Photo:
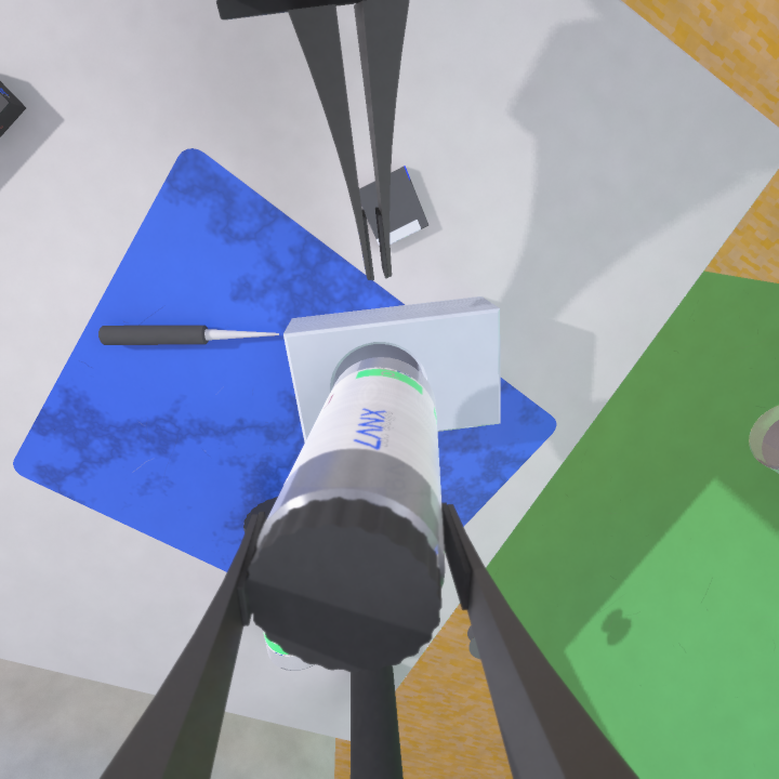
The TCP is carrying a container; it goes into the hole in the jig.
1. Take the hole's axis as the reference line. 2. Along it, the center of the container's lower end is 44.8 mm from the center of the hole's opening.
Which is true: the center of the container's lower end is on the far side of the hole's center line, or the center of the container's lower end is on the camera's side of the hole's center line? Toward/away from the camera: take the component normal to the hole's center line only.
camera's side
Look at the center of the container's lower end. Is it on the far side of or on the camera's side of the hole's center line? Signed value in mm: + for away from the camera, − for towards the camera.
-7.7
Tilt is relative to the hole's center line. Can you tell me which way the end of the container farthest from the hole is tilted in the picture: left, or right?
Left
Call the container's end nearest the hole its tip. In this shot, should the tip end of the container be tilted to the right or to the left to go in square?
It should be tilted to the left.
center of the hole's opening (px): (379, 389)
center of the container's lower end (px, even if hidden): (383, 405)
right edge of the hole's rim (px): (424, 382)
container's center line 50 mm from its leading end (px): (373, 450)
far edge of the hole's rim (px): (385, 430)
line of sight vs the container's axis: 25°
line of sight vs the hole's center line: 22°
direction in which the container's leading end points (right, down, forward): [0.07, -0.38, 0.92]
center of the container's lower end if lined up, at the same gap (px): (383, 417)
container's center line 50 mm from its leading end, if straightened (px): (389, 448)
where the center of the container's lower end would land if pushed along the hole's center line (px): (378, 378)
